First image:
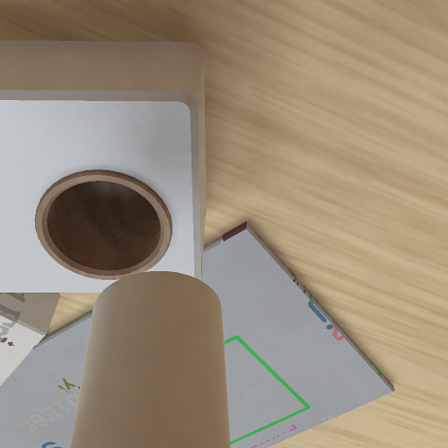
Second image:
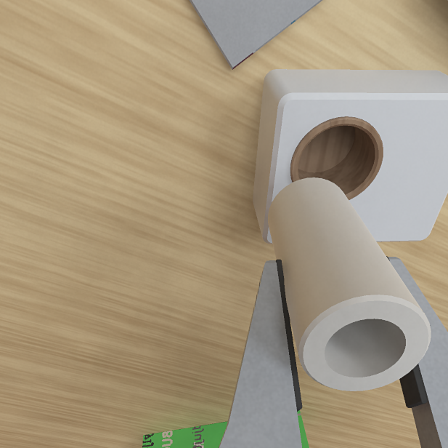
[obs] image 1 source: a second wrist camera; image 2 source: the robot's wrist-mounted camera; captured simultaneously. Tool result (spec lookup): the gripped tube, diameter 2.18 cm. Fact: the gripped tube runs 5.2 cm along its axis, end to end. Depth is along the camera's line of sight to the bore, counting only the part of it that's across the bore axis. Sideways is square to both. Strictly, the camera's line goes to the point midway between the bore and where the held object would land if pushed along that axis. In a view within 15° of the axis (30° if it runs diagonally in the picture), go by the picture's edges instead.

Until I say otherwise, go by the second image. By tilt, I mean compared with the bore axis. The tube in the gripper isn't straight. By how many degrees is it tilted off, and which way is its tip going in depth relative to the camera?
7.6°, tip away from the camera
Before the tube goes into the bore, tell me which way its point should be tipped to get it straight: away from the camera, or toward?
Toward
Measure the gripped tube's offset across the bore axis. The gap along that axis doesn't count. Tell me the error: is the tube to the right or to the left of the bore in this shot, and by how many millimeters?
To the left, 14.0 millimeters
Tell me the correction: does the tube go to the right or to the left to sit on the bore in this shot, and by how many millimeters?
To the right, 14.0 millimeters
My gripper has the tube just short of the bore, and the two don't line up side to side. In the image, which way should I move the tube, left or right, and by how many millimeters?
Right, 14.0 mm
